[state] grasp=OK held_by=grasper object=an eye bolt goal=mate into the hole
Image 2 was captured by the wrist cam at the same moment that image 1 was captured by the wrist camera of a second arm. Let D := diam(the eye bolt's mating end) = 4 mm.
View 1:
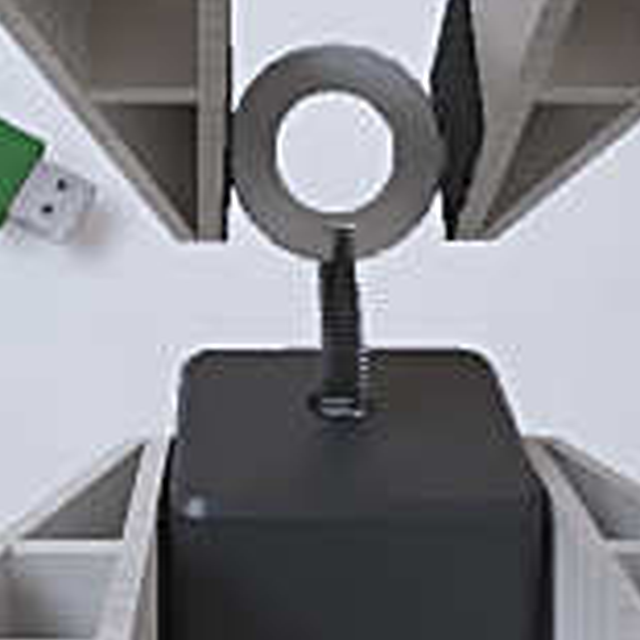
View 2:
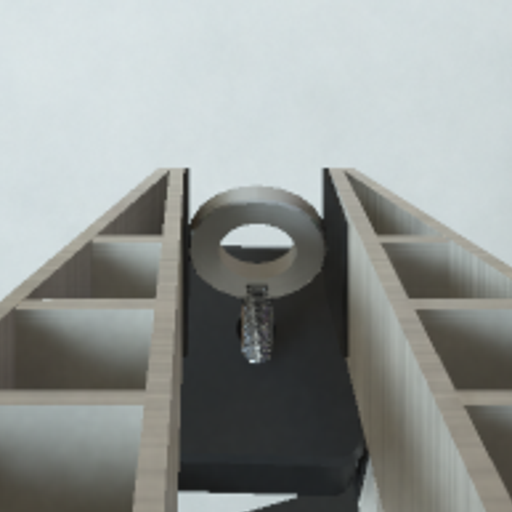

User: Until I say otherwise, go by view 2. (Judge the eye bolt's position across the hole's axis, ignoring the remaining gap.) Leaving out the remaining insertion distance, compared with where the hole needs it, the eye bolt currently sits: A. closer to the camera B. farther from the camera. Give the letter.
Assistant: A

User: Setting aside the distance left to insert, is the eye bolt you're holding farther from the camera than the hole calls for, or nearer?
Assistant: Nearer

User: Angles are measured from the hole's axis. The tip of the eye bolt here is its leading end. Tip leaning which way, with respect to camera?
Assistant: Toward the camera.

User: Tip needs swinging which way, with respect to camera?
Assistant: Away from the camera.

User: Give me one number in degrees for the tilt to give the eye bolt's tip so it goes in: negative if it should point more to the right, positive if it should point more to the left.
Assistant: +3°

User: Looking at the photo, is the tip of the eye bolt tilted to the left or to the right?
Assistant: To the right.

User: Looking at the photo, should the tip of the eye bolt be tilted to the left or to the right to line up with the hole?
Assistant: To the left.
